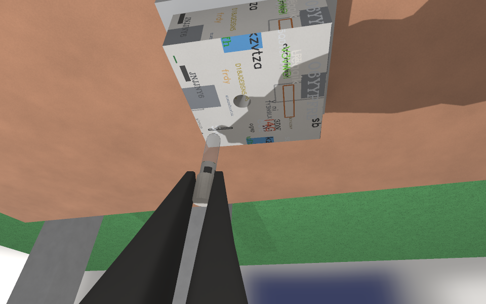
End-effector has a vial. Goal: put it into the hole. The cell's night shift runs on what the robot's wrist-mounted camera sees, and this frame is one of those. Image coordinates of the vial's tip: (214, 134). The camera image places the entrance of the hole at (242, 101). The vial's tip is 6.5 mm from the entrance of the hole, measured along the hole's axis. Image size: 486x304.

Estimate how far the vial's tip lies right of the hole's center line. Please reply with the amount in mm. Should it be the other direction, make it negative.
-14.0

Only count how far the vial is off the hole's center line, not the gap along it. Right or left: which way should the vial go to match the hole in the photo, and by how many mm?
Right, 14.0 mm

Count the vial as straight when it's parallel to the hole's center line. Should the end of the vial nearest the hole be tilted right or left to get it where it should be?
left

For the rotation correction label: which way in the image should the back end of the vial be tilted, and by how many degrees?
Right, 3°

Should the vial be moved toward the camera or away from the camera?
toward the camera

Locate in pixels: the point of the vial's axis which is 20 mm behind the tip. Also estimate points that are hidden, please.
(209, 162)

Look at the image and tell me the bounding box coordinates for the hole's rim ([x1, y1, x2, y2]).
[233, 94, 250, 107]

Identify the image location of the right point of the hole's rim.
(250, 102)

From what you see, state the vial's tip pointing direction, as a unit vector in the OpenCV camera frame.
[0.08, -0.81, 0.58]

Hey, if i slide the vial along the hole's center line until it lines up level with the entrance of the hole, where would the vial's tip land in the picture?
(215, 126)

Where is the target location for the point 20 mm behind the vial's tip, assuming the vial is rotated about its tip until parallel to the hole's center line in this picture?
(211, 162)
